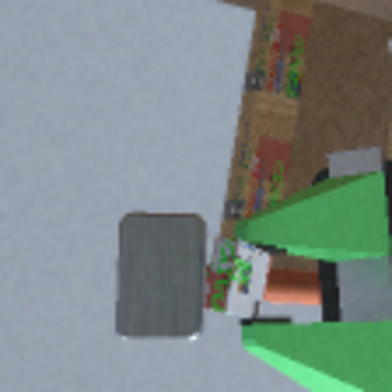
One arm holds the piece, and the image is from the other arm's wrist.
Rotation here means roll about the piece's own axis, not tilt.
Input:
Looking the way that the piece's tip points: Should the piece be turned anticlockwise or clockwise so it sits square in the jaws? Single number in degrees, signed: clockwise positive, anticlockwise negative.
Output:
14

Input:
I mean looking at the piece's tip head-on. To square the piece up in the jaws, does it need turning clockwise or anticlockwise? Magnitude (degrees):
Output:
14° anticlockwise
